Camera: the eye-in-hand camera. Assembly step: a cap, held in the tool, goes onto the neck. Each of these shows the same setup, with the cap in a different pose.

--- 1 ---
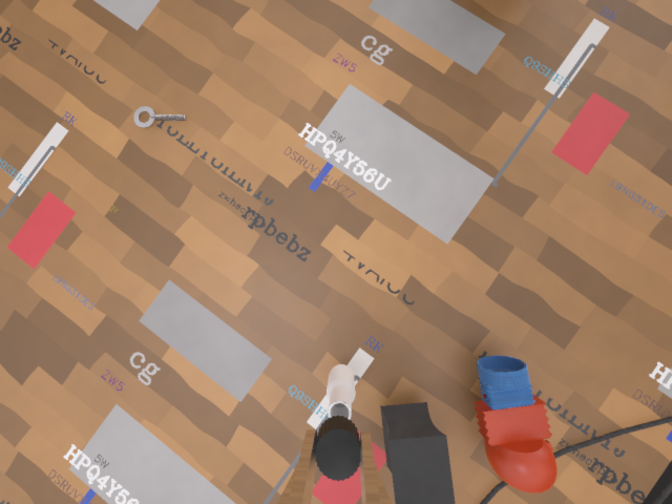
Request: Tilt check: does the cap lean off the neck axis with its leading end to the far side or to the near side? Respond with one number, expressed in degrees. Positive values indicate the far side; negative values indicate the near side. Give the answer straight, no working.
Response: 6

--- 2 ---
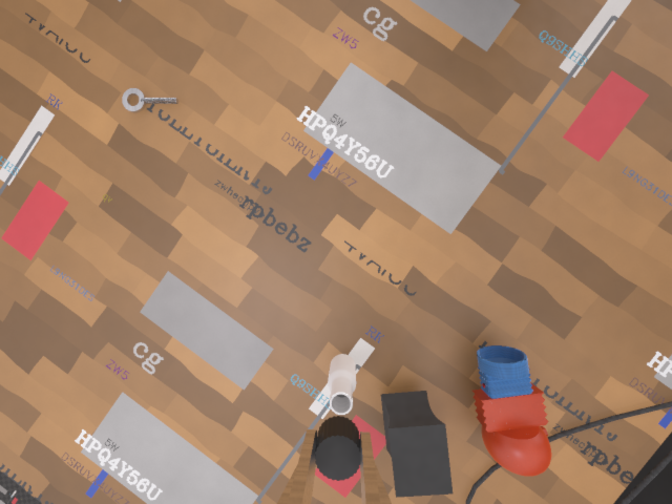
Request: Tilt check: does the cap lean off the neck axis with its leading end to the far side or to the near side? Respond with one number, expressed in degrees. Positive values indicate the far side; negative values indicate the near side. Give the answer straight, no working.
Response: -1

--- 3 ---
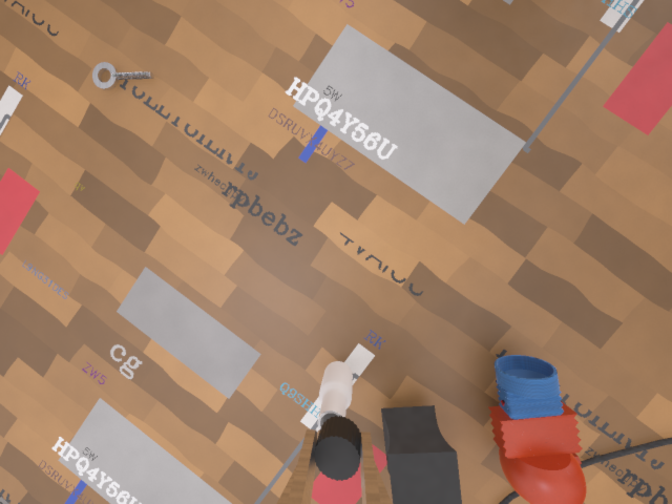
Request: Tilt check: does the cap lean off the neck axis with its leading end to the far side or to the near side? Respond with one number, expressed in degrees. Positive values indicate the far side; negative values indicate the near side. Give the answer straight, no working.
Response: -2

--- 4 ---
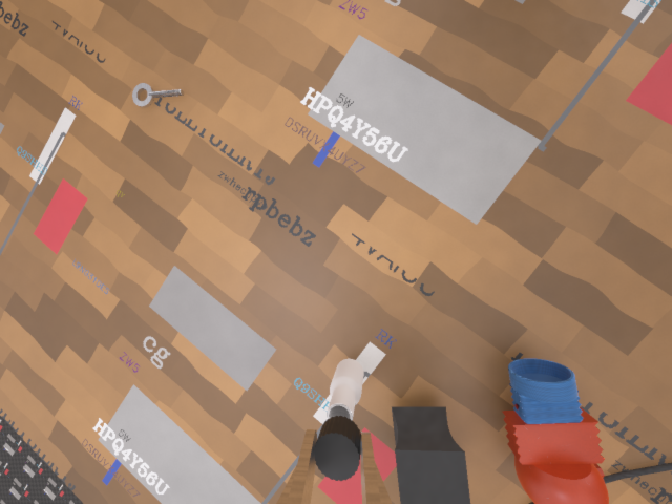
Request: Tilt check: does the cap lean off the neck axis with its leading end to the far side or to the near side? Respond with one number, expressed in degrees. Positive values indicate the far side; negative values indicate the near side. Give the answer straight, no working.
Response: 3

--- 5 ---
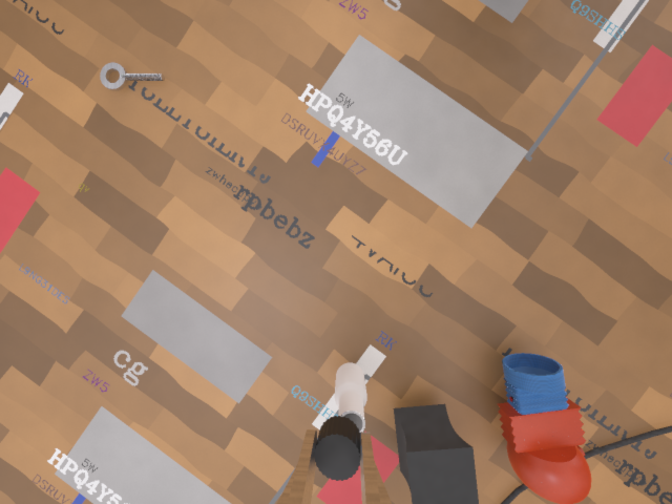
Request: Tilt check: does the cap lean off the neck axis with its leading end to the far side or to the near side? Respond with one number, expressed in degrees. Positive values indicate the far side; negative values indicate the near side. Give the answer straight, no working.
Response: 1

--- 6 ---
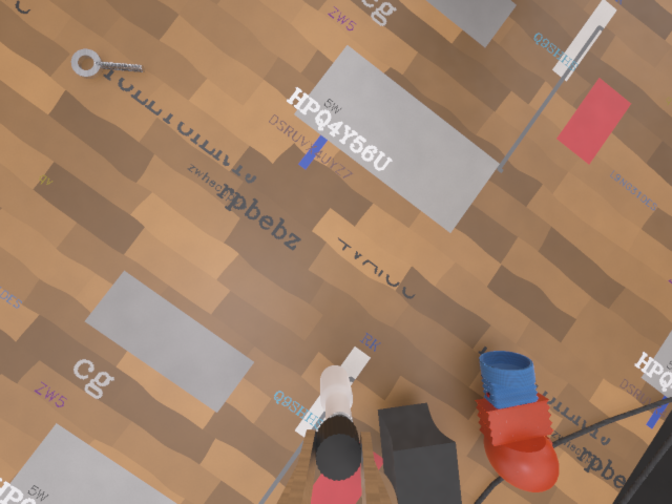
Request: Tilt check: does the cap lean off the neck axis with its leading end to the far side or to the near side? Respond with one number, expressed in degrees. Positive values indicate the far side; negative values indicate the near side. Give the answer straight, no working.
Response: 0

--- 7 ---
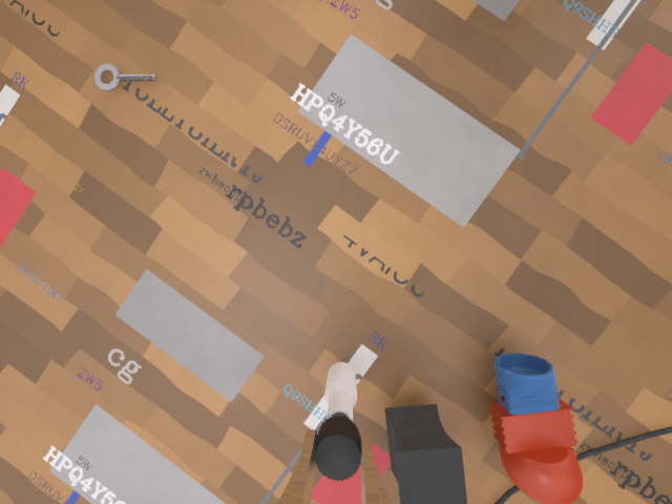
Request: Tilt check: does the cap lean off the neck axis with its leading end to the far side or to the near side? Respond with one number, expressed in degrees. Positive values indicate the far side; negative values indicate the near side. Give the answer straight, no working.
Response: 0
